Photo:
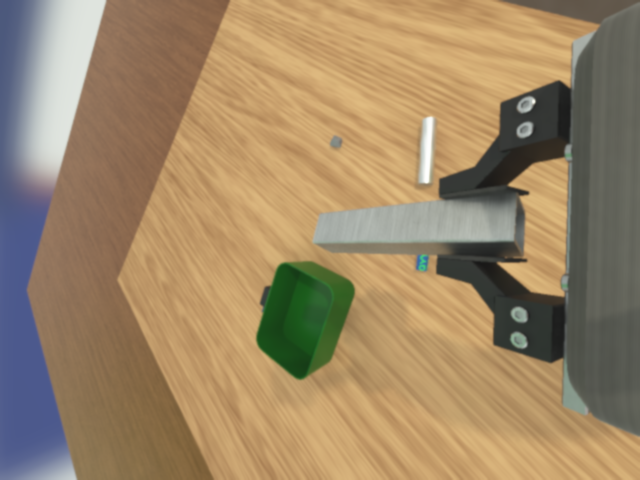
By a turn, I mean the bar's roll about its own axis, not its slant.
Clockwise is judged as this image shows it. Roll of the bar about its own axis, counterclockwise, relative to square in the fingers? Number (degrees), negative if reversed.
-19
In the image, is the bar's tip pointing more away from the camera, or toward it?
Away
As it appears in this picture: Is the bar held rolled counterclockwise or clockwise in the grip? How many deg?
Clockwise, 19 degrees
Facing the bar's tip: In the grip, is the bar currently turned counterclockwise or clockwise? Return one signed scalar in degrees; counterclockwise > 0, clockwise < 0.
19
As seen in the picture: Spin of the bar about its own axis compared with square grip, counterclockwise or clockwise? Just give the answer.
Clockwise
